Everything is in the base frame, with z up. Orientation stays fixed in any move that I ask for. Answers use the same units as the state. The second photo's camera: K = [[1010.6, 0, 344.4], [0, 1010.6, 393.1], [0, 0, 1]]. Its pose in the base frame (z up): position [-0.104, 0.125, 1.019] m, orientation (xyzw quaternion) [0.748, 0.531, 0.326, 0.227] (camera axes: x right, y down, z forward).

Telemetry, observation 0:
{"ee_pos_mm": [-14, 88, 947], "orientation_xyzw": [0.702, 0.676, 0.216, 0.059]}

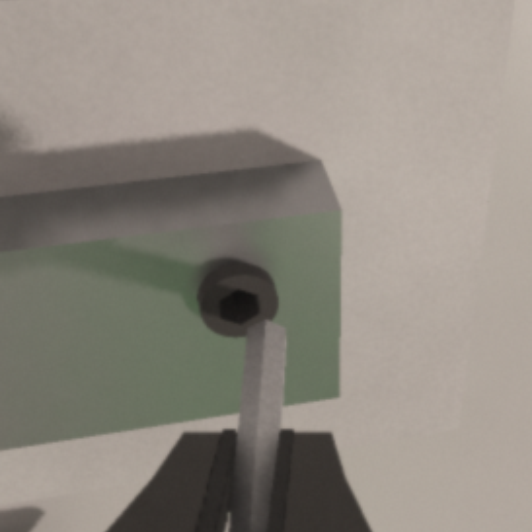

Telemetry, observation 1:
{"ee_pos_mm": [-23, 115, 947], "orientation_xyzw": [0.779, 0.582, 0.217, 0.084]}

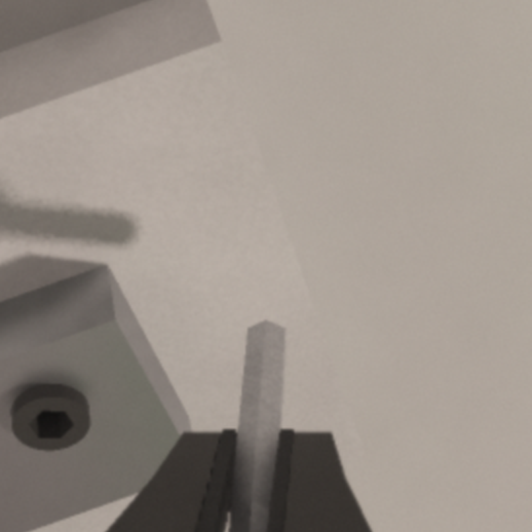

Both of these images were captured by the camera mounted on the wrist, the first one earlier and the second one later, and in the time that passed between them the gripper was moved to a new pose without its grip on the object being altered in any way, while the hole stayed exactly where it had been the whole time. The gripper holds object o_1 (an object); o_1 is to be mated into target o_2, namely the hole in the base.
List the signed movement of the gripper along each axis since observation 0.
[-9, 27, 0]
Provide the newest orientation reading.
[0.779, 0.582, 0.217, 0.084]
